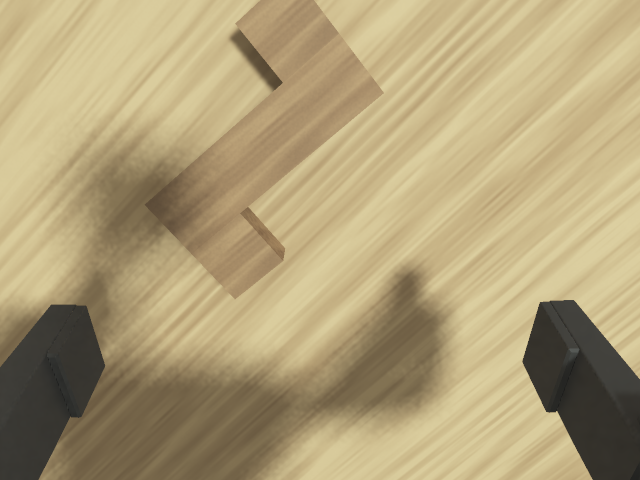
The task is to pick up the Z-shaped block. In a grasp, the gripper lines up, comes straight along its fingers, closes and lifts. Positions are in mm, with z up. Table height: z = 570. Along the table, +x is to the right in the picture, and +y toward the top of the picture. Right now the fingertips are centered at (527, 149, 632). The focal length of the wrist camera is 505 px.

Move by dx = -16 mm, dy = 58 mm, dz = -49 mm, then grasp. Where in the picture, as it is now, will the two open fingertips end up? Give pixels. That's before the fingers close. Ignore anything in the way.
(84, 67) and (428, 66)

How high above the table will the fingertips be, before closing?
14 mm

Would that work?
No

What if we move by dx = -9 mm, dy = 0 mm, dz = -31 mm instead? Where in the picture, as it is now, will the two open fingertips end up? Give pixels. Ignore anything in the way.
(108, 282) and (452, 280)
